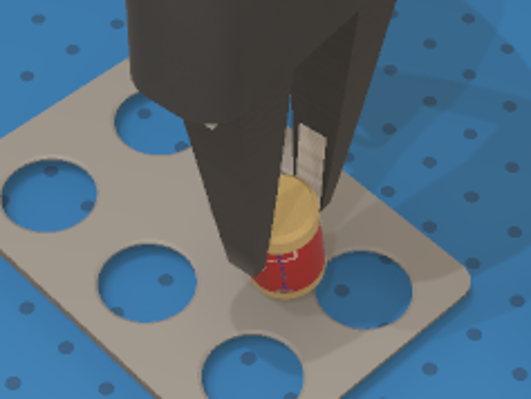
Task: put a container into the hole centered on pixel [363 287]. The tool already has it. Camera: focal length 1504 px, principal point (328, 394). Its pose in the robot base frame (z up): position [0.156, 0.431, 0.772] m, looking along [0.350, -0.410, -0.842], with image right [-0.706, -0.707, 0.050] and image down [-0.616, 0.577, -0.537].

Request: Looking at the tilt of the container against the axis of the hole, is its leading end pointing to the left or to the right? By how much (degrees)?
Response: 6.0° right
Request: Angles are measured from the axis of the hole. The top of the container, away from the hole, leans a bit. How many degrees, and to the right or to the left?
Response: 6.0° to the left
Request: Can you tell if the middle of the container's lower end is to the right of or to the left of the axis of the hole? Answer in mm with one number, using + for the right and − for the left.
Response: -28
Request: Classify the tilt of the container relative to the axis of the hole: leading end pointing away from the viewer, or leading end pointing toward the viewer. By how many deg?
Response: 7.7° away
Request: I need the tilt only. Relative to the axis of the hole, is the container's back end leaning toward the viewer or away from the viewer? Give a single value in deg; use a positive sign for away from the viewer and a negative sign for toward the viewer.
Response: -7.7
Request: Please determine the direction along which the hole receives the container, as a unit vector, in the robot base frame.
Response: [0.00, 0.00, -1.00]
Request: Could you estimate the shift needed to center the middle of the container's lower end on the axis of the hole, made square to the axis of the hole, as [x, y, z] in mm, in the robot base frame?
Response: [-22.2, -17.6, 0.0]
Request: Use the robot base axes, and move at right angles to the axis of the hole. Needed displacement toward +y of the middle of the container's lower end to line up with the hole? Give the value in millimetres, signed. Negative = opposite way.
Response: -18
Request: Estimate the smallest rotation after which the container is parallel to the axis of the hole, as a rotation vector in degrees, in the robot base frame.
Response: [10, 1, 0]
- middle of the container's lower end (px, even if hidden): (287, 267)
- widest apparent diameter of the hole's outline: 98 px
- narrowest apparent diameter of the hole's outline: 79 px
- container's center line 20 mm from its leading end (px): (282, 238)
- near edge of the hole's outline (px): (361, 327)
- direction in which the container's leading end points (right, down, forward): [0.06, 0.43, 0.90]
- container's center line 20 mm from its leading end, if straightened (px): (288, 232)
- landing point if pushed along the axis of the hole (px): (286, 277)
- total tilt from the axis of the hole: 9.7°
